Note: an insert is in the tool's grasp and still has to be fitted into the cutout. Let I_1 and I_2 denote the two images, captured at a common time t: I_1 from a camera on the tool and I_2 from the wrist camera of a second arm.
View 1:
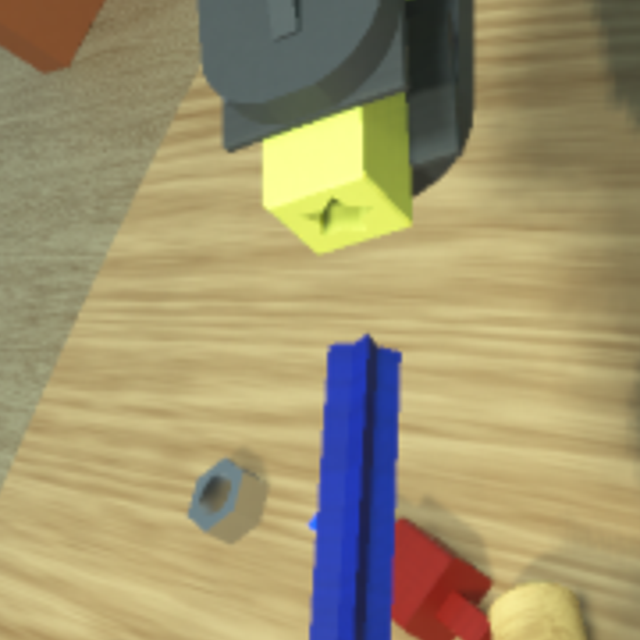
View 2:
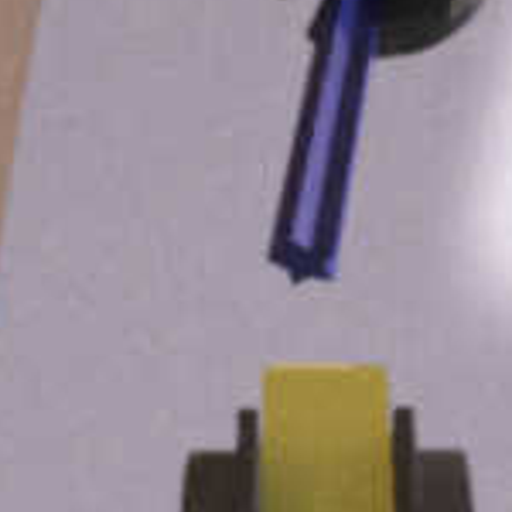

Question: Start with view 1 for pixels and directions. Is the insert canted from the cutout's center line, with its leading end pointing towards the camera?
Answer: No
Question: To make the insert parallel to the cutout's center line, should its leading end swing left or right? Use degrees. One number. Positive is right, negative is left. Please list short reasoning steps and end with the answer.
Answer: Leading end at x=363, y=354
30 mm back along its center line: x=349, y=621
If it were straight, that would be at x=372, y=634
The difference has a component of 22.7 px left
At about 10.69 px/mm, that's 22.7 / 10.69 = 2.1 mm
Its tail end leans asin(2.1 / 30) = 4° that way, so its leading end points right
=> -4
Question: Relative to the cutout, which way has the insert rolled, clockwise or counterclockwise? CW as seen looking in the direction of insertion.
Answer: Clockwise
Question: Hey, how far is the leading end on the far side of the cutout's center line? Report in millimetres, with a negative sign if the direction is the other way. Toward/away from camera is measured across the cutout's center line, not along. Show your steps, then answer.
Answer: View 1: leading end at x=363, y=354, cutout at x=339, y=217
View 2: leading end at x=303, y=264, cutout at x=325, y=399
Let g be the gap along the axis, d the offset away from view 1's camera, and s the offset to the right in view 1
s ≈ 2.1 mm
In view 1 it looks 14.2 mm out along the axis: 0.83 g + 0.56 d = 14.2
In view 2 it looks -2.1 mm across the axis (right is positive): -0.89 d - 0.46 s = -2.1
Solving: g = 16.2 mm, d = 1.3 mm
=> 1.3
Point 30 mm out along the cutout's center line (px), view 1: x=346, y=472
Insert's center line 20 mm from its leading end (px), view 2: x=329, y=133
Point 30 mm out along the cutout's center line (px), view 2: x=324, y=178
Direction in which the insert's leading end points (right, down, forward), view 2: [-0.12, 0.85, -0.52]
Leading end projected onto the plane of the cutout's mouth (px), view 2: x=303, y=392
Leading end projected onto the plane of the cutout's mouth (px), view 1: x=359, y=224
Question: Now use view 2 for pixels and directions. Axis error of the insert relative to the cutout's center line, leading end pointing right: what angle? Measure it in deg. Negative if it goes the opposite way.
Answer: -8
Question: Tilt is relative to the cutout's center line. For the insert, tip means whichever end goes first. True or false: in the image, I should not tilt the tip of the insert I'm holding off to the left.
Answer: True
